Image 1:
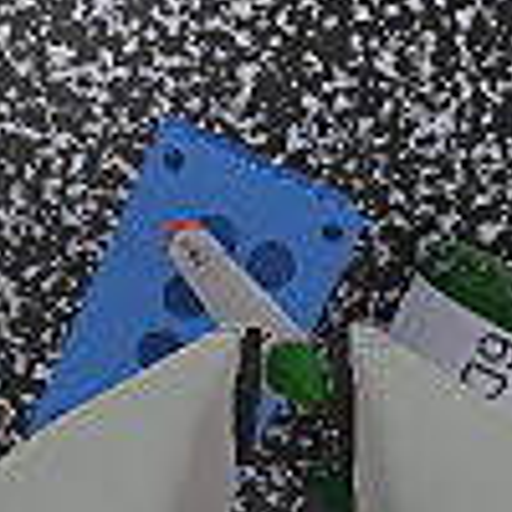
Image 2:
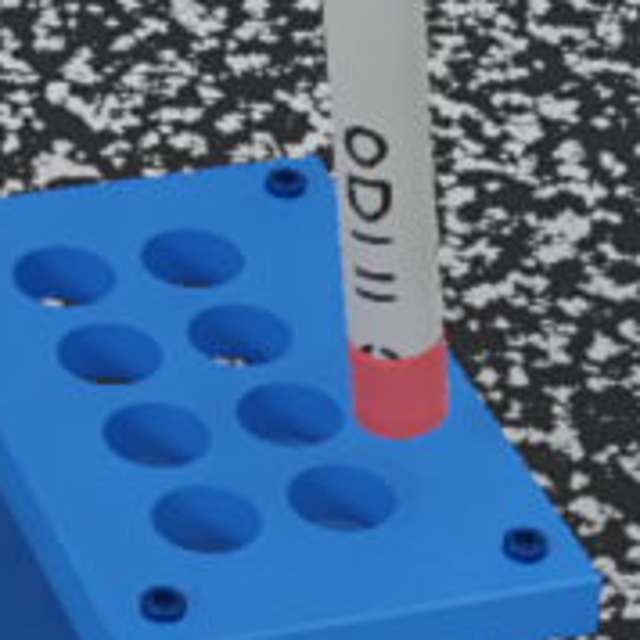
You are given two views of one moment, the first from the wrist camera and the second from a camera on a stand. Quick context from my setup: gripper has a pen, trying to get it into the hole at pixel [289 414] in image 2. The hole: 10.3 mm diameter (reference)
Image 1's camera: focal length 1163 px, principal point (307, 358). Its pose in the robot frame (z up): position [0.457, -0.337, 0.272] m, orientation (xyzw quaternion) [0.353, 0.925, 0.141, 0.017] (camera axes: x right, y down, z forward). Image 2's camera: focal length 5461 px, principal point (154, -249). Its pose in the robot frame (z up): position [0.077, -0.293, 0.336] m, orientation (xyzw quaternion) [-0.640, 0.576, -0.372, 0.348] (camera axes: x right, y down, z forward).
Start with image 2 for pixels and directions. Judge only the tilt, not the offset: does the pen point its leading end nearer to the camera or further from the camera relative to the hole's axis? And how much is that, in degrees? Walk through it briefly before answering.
If it were straight, the pen would be seen about 55° from end-on
It's seen about 47° from end-on
Its tail end leans 55 - 47 = 8° nearer to the camera, so its leading end points further from the camera
Answer: 8 degrees further

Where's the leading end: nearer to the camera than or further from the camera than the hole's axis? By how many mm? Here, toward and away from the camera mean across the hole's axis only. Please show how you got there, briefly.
Image 2: leading end at (401, 414), hole at (289, 414)
Image 1: leading end at (183, 239), hole at (186, 296)
Let g be the gap along the axis, d the offset away from image 2's camera, and s the offset to the right in image 2
s ≈ 10.3 mm
In image 2 it looks 1.1 mm out along the axis: 0.81 g + 0.58 d - 0.01 s = 1.1
In image 1 it looks -2.1 mm across the axis (right is positive): -0.66 d - 0.75 s = -2.1
Solving: g = 7.6 mm, d = -8.5 mm
Answer: 8.5 mm nearer

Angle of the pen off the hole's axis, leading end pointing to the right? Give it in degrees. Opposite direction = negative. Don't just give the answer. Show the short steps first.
Leading end at (401, 414)
30 mm back along its center line: (384, 166)
If it were straight, that would be at (433, 141)
The difference has a component of 46.2 px to the left
At about 11.21 px/mm, that's 46.2 / 11.21 = 4.1 mm
Its tail end leans asin(4.1 / 30) = 8° that way, so its leading end points to the right
Answer: 8
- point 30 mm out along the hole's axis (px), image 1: (181, 332)
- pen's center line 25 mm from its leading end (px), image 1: (205, 266)
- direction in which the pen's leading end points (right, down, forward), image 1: [-0.26, -0.29, 0.92]
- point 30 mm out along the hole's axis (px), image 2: (318, 148)
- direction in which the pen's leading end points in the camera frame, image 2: [0.08, 0.81, 0.58]
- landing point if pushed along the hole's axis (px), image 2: (393, 480)
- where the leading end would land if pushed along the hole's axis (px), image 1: (184, 233)
